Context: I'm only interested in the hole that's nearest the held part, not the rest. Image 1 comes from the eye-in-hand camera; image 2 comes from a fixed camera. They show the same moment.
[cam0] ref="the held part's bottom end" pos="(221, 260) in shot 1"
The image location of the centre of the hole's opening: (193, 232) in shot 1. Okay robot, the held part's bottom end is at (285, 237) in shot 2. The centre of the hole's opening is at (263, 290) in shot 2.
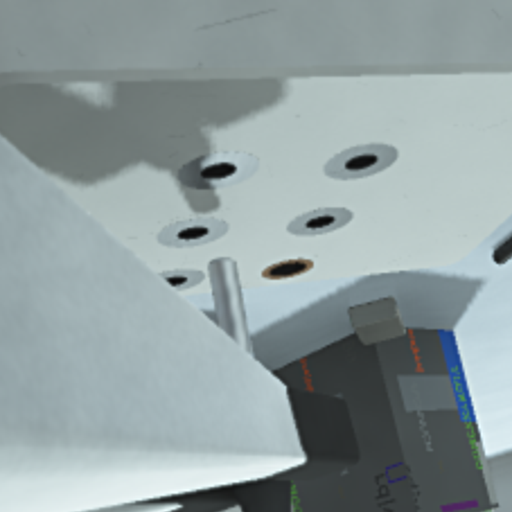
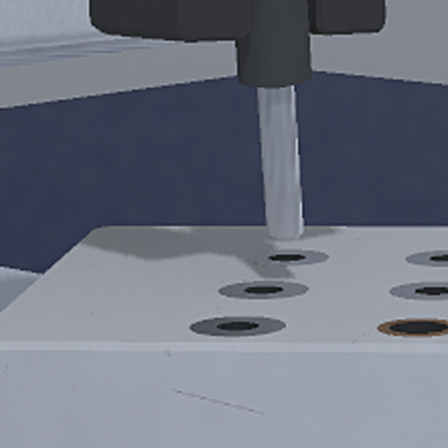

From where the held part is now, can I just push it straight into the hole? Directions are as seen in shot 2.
Not yet. Tilt the held part's tail end 2° to the right and 7° further from the camera, pivoting on its tip. Shift the held part 2.6 mm to the left and 2.5 mm nearer to the camera. Then push it straight in.
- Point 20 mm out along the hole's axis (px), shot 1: (226, 370)
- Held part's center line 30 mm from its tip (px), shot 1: (260, 475)
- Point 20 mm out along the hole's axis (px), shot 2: (259, 108)
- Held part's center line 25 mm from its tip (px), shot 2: (270, 14)
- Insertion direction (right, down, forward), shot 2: [0.01, 0.97, 0.23]
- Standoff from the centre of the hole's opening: 5.3 mm
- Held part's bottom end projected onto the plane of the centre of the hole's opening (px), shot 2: (286, 285)
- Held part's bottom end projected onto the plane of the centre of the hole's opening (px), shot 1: (212, 223)
